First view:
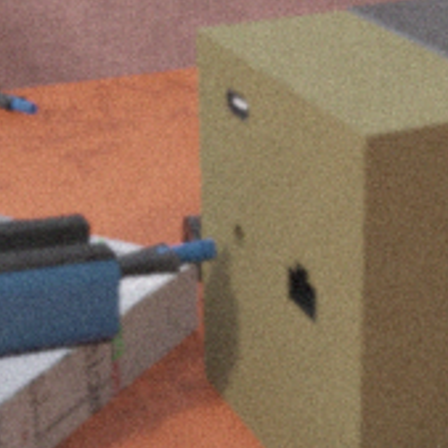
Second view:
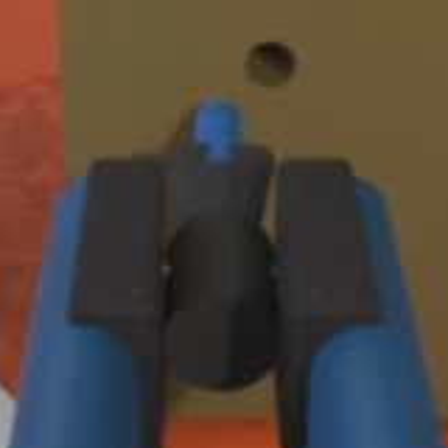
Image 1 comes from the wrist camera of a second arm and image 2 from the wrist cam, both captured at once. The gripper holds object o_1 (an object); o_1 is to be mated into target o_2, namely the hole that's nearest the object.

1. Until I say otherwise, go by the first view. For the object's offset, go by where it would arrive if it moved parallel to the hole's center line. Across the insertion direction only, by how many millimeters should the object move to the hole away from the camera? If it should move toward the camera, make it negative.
-6.3 mm
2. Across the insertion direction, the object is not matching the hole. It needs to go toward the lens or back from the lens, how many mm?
Toward the lens, 6.3 mm.
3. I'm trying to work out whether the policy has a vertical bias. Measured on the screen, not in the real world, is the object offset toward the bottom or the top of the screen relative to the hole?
Bottom
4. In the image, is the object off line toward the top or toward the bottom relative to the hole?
Toward the bottom
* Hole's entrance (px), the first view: (239, 236)
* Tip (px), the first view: (212, 249)
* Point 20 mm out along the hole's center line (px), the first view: (146, 255)
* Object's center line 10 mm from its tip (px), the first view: (167, 258)
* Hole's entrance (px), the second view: (270, 65)
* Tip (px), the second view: (219, 120)
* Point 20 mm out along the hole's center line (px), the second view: (278, 161)
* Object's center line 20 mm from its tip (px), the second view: (220, 224)
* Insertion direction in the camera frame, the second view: [0.00, -0.50, 0.86]
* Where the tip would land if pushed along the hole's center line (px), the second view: (219, 102)
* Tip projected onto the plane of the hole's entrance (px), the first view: (229, 245)
